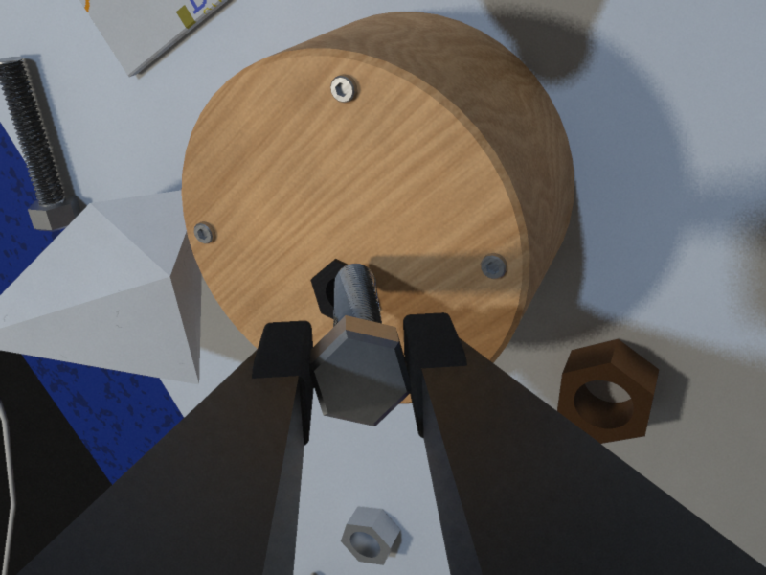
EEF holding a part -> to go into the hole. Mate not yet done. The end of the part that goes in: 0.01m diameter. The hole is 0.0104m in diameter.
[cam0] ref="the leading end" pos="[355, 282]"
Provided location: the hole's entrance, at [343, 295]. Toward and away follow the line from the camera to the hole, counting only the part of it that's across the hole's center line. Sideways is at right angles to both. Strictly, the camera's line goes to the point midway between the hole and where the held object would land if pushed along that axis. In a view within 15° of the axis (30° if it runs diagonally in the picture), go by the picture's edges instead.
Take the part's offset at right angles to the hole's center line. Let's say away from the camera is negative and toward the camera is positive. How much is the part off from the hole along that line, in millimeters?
+9.7 mm
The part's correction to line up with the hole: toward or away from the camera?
Away
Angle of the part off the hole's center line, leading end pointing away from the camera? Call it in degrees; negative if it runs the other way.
27.5
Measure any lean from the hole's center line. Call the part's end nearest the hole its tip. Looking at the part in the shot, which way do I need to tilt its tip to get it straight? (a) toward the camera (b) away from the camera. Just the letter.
a
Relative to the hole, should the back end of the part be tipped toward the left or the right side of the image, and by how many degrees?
Toward the left side, 11.4 degrees
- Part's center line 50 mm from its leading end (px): [359, 357]
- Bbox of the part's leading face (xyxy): [335, 263, 375, 301]
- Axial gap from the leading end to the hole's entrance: 5.2 mm
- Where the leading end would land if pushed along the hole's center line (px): [364, 272]
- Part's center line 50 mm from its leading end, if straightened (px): [241, 400]
